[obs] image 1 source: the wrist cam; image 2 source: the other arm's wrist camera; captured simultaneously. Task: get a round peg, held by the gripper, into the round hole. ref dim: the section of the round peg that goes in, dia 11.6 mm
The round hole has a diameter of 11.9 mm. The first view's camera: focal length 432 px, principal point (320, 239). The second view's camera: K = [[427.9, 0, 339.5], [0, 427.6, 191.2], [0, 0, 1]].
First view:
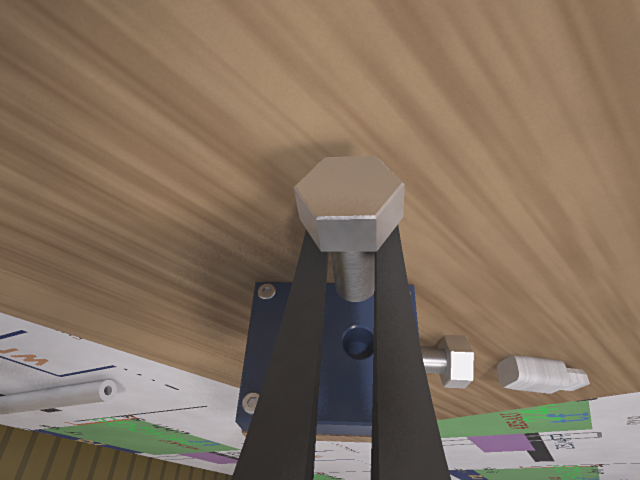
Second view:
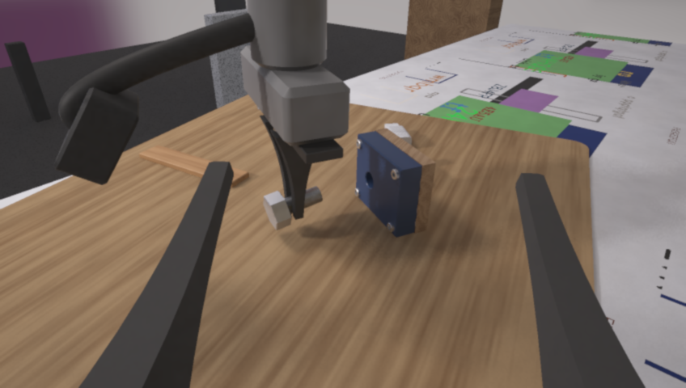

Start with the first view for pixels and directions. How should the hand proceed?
Tilt the round peg's back end 5 deg right and 8 deg toward the camera, pivoting on its tip. Move the round peg 3 mm right. Then slide it straight in.
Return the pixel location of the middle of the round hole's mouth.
(359, 342)
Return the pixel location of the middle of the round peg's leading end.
(355, 285)
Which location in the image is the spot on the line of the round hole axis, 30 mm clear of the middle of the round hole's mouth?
(363, 303)
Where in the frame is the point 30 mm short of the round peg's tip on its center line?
(349, 206)
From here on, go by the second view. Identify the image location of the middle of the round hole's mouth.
(369, 180)
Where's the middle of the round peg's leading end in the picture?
(318, 193)
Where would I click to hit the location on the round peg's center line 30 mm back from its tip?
(278, 209)
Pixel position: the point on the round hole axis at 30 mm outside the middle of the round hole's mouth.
(331, 188)
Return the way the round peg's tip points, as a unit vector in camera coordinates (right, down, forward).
[0.87, -0.36, 0.34]
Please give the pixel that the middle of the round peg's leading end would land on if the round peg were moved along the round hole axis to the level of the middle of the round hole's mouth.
(370, 182)
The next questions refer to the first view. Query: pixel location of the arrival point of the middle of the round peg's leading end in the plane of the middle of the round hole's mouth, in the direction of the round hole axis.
(352, 340)
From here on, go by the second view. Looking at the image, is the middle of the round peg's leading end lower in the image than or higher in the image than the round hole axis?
Lower
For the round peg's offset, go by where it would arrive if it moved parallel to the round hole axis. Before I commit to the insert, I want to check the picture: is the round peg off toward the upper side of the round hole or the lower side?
It's off toward the lower side in the picture.
